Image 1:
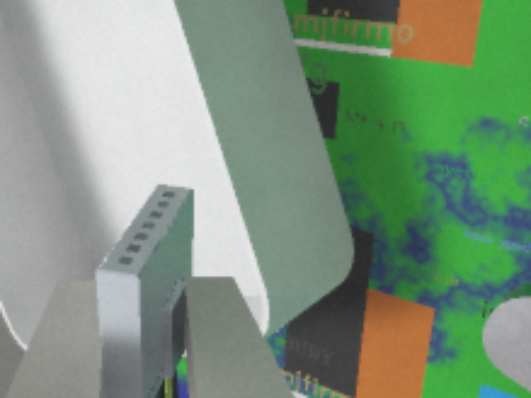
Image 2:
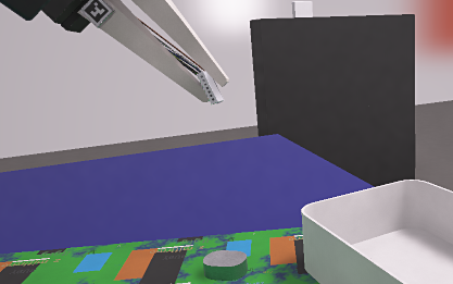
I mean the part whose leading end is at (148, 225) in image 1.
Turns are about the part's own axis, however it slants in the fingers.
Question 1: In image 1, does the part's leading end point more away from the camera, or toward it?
toward
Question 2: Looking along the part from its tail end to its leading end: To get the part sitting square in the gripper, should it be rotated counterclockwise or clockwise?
clockwise
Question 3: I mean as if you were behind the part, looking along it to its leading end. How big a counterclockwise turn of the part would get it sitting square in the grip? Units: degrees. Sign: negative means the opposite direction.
-20
